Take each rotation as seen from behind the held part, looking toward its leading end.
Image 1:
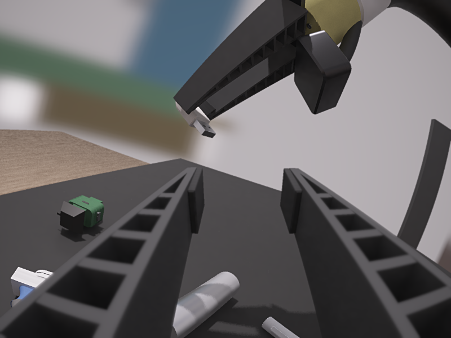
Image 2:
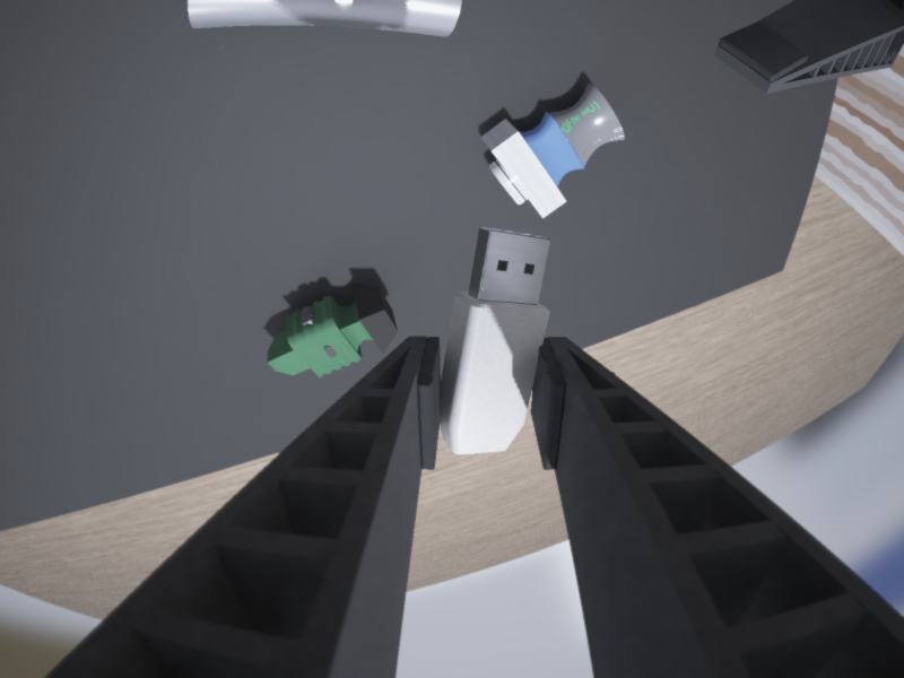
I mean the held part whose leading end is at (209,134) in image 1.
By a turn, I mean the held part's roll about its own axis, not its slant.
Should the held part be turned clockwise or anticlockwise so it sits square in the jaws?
anticlockwise
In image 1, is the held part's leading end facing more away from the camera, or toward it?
toward
